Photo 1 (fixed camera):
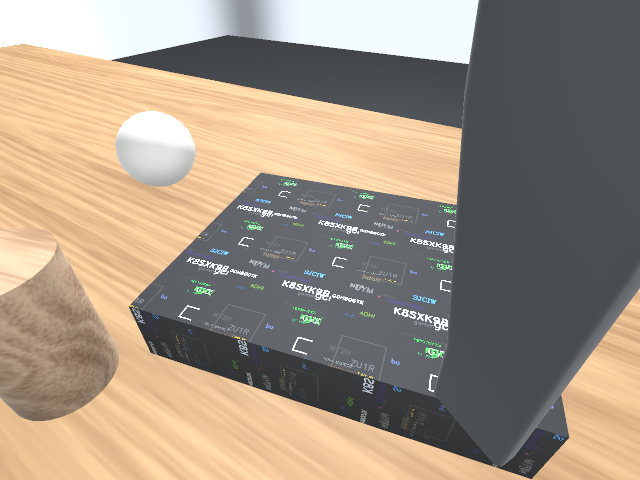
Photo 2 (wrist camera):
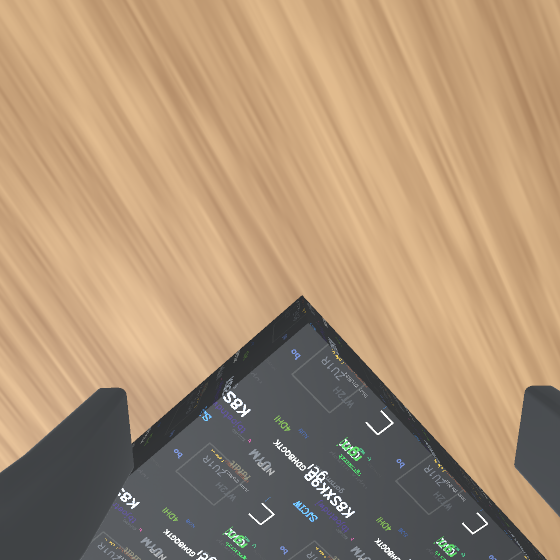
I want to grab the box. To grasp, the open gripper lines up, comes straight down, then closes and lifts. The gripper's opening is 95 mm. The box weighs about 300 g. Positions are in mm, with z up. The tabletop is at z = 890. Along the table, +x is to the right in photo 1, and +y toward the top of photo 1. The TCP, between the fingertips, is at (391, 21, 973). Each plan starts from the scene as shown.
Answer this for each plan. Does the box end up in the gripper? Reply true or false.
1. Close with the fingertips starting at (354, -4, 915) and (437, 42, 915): false
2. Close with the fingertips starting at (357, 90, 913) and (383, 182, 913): false
